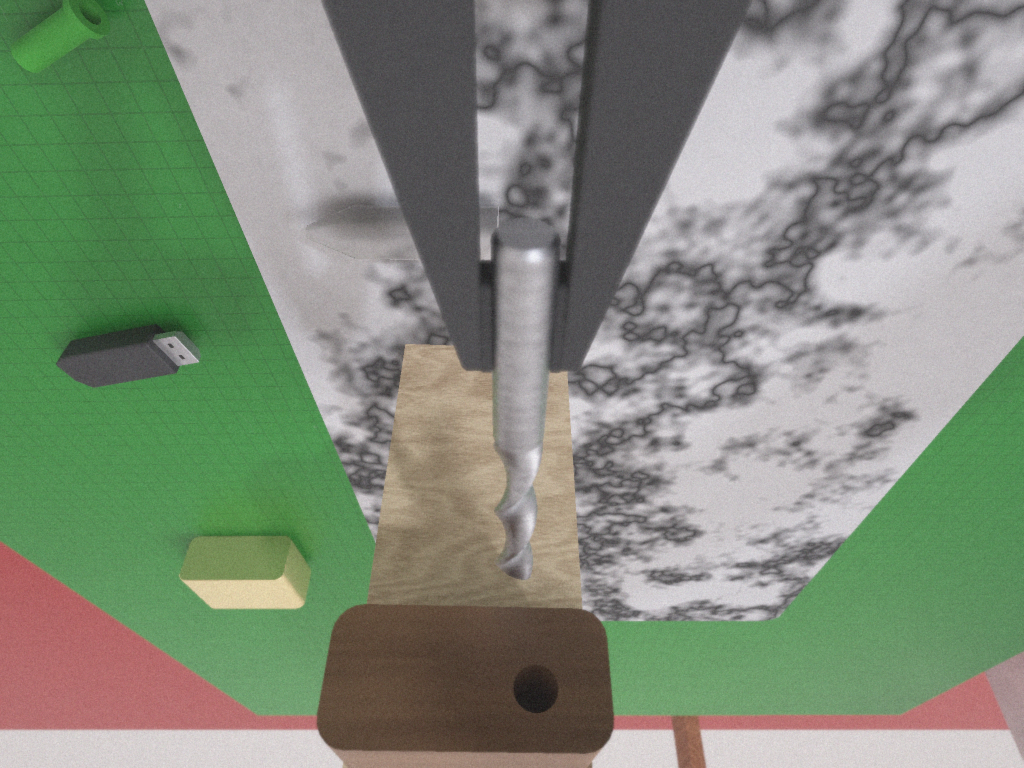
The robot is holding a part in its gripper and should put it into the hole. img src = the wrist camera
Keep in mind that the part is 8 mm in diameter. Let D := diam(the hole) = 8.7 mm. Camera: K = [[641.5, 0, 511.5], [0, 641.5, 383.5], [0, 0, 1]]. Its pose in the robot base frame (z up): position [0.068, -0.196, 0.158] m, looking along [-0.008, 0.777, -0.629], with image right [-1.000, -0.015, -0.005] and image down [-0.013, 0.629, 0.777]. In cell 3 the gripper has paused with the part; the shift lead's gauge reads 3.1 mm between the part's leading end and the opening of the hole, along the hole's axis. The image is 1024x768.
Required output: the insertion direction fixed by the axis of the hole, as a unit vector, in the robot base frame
[0.03, 1.00, 0.00]
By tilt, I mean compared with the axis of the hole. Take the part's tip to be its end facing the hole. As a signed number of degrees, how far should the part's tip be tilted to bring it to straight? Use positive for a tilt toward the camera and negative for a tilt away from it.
-2.6°
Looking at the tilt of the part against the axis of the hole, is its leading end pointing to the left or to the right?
right
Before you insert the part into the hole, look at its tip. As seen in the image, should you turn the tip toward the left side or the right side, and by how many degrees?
The left side, 2.1 degrees
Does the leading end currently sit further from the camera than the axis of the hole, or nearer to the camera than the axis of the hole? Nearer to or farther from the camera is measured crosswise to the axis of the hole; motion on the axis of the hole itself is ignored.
further
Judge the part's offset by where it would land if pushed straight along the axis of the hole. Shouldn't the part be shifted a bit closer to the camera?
Yes
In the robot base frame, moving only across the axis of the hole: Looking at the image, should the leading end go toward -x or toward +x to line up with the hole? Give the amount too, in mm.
4.5 mm -x
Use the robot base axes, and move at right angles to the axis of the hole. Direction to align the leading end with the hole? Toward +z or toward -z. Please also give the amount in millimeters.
22.5 mm +z
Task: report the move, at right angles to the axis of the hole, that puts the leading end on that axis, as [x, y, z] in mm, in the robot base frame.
[-4.5, 0.1, 22.5]
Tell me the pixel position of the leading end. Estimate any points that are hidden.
(513, 568)
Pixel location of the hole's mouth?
(535, 688)
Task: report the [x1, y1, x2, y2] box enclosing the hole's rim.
[513, 664, 558, 713]
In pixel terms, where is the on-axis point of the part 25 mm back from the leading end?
(515, 505)
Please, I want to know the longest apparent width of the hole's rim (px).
49
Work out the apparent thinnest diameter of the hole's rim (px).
45
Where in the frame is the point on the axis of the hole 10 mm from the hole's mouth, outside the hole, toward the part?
(539, 673)
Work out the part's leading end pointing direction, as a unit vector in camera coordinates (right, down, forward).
[-0.02, 0.67, 0.74]
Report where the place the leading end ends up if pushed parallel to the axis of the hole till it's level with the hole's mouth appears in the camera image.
(512, 574)
